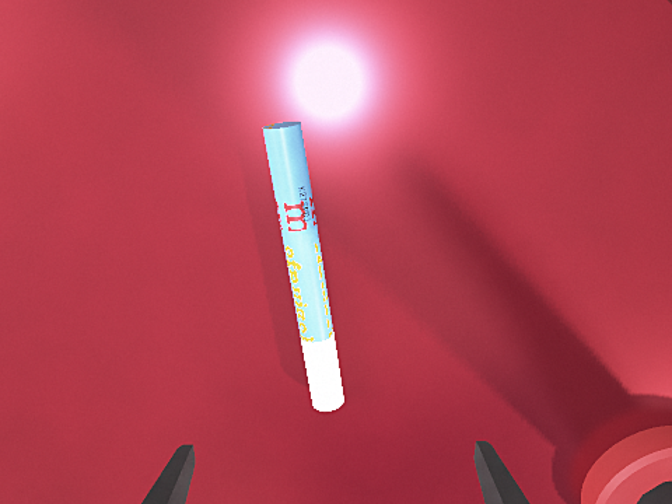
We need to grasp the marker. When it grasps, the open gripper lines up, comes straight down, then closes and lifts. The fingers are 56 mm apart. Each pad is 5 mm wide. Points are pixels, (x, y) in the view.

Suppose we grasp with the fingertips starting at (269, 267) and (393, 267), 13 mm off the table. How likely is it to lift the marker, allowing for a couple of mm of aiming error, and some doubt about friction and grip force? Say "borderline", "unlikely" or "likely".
borderline
